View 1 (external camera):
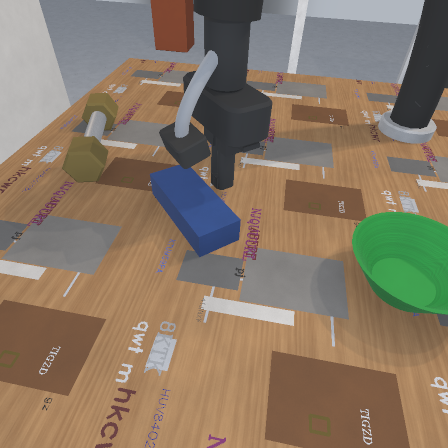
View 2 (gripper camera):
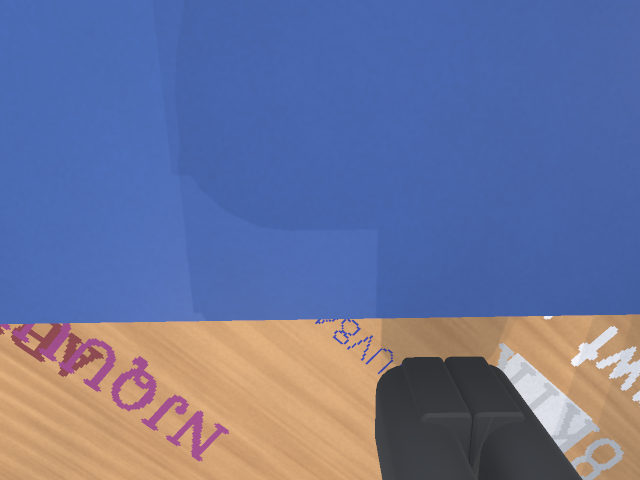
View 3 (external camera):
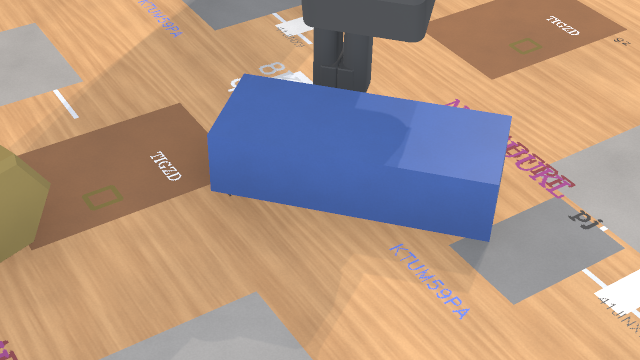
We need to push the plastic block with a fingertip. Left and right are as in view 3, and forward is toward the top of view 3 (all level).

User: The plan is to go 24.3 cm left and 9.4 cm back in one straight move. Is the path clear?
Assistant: No.
